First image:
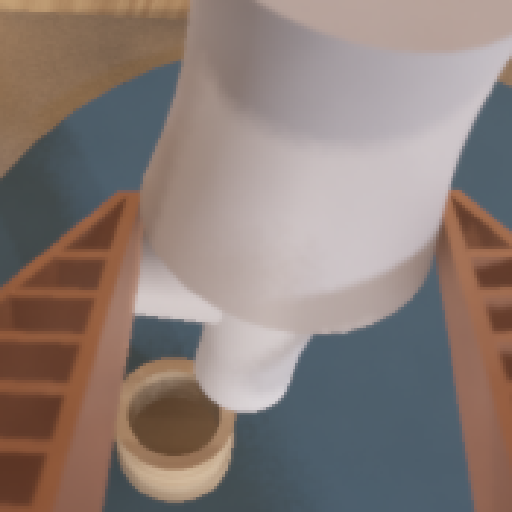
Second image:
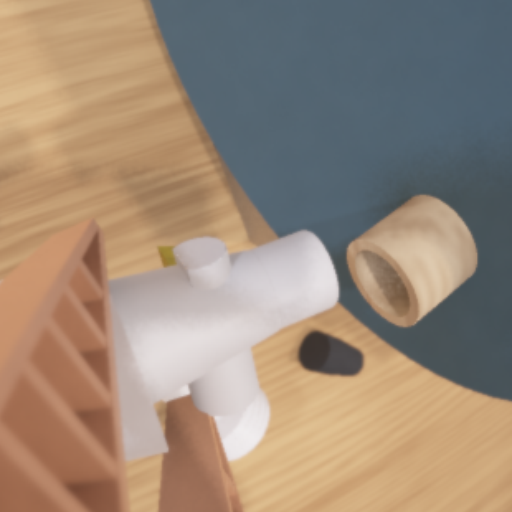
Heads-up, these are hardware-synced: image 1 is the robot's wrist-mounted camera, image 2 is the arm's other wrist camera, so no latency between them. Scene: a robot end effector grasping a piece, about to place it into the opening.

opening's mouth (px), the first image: (174, 412)
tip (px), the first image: (241, 373)
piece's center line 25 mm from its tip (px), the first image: (277, 254)
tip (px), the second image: (319, 267)
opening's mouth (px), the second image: (381, 284)
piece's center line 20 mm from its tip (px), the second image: (202, 313)
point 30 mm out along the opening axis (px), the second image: (242, 388)
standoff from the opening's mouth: 10 mm
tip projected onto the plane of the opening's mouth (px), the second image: (362, 236)
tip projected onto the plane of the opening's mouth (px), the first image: (238, 400)
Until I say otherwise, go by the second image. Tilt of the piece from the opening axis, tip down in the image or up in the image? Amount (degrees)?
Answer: 14° down
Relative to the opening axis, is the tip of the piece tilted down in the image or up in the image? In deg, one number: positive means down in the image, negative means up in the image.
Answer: +14
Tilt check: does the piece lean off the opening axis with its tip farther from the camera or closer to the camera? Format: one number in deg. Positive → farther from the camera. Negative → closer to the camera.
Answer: -4
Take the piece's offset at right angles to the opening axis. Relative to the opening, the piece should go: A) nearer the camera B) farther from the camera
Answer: B
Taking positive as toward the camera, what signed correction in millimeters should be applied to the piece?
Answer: -4 mm
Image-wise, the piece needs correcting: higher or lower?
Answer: Lower
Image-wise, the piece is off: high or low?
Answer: High
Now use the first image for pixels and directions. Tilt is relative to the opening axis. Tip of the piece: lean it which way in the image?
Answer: Right
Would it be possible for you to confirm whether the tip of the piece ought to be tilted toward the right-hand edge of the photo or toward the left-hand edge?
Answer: It ought to be tilted toward the right-hand edge.
